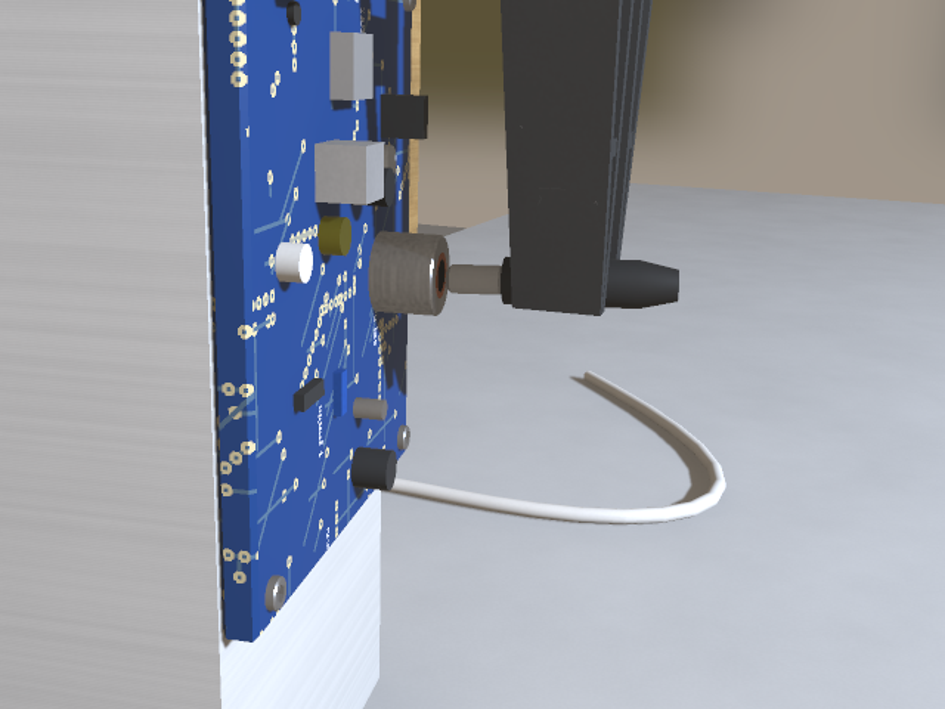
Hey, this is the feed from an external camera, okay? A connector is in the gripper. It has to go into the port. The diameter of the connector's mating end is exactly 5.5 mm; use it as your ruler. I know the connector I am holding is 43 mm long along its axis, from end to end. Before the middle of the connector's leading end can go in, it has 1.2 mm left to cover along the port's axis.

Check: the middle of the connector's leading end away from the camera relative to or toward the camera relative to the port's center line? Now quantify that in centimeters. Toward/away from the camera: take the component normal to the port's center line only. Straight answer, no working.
0.0 cm

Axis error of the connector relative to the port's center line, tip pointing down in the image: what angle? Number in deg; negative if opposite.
2

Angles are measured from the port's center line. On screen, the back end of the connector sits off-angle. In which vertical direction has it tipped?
Up

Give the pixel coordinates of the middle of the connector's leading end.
[447, 278]

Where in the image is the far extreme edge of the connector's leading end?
[450, 278]

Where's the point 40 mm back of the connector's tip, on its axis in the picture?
[662, 285]

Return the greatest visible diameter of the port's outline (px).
33 px

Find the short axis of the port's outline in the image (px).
7 px

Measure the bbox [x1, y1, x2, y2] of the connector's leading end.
[445, 268, 450, 288]

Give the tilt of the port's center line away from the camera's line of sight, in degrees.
77 degrees

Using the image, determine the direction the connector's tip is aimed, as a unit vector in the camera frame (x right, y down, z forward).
[-0.98, -0.04, 0.22]

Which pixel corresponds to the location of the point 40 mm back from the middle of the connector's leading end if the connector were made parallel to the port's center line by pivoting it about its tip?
[661, 293]

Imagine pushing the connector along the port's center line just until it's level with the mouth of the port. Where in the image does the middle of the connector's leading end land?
[441, 278]

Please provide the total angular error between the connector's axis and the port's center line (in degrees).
3 degrees
